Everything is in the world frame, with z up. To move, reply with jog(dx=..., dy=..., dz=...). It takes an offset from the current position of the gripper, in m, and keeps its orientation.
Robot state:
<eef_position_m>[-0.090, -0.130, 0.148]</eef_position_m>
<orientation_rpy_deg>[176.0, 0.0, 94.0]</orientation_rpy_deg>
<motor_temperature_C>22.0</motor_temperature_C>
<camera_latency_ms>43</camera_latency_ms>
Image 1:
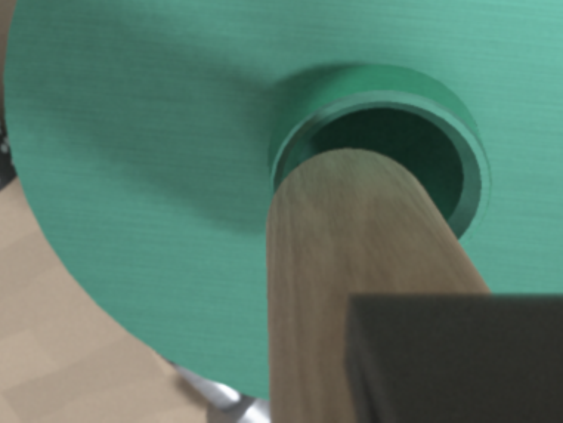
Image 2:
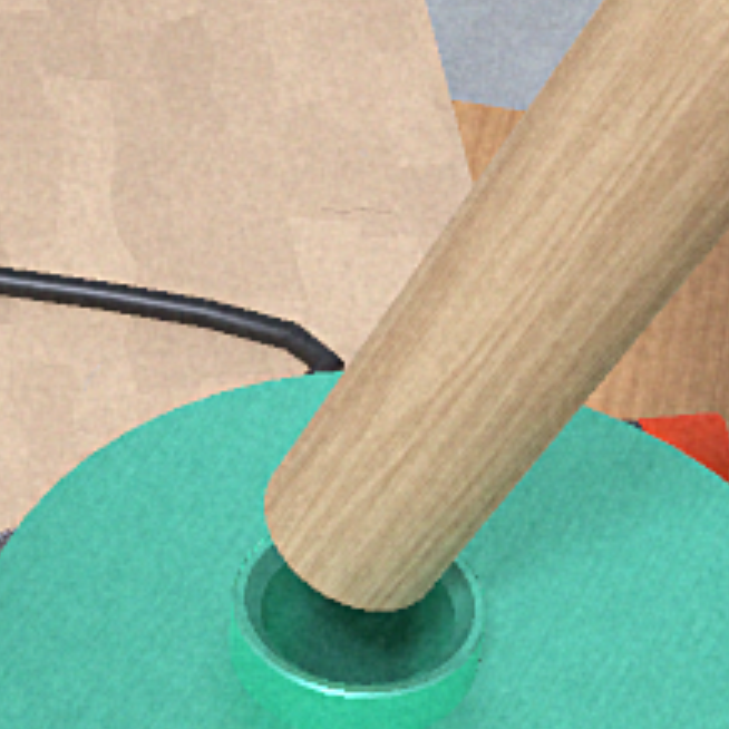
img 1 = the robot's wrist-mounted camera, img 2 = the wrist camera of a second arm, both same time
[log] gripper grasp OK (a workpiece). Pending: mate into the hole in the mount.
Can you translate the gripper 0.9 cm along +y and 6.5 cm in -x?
jog(dx=-0.065, dy=0.009, dz=0.000)

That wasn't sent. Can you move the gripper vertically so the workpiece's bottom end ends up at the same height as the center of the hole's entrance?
jog(dx=0.000, dy=0.000, dz=-0.005)
